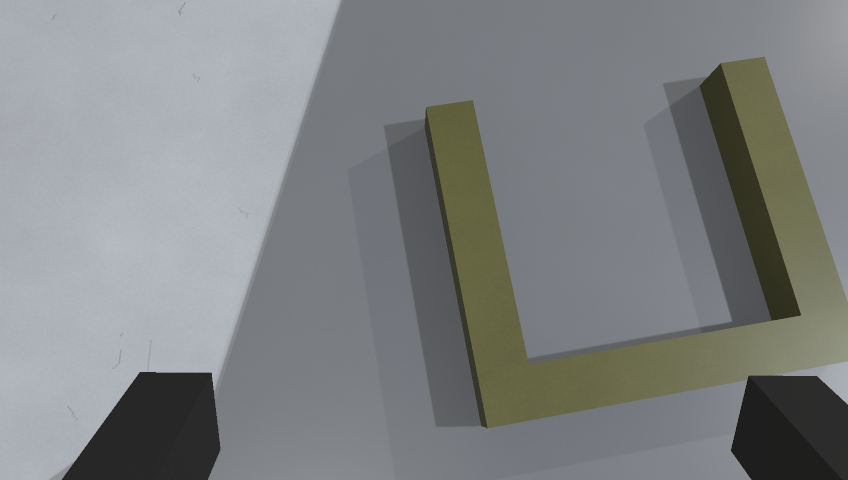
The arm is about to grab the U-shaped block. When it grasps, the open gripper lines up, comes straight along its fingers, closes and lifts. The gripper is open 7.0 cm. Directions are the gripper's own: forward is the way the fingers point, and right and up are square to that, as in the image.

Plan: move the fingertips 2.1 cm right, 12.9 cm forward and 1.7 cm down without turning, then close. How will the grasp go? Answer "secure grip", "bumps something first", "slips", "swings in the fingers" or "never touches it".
secure grip

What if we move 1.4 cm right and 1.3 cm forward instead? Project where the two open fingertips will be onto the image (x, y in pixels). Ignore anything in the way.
(335, 355) and (783, 357)

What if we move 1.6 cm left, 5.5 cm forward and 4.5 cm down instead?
(236, 426) and (526, 427)

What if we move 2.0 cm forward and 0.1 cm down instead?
(254, 335) and (675, 338)

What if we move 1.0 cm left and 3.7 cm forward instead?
(222, 286) and (590, 290)
